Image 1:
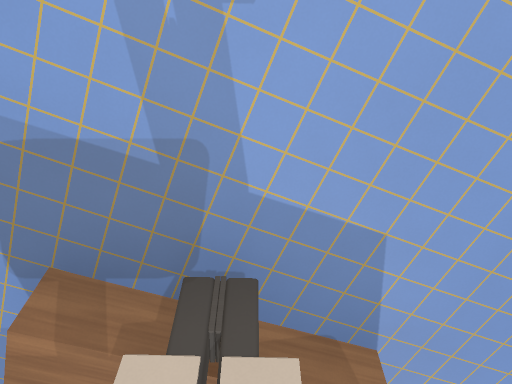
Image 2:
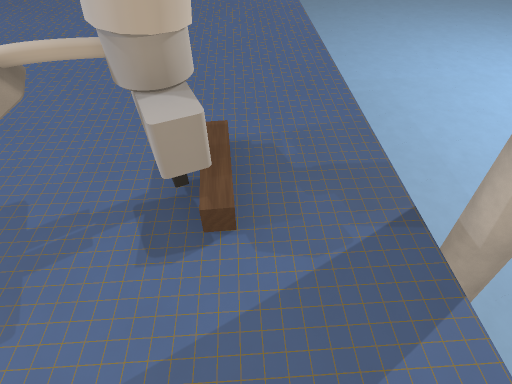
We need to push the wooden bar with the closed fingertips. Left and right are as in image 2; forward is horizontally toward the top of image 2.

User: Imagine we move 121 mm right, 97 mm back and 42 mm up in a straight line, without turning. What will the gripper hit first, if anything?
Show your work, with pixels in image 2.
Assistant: Path of the gripper's tip: (179, 178) to (312, 222)
Height above the table: 13 mm to 55 mm
After 21 mm, a finger hits the wooden bar at (201, 187).
Answer: The wooden bar
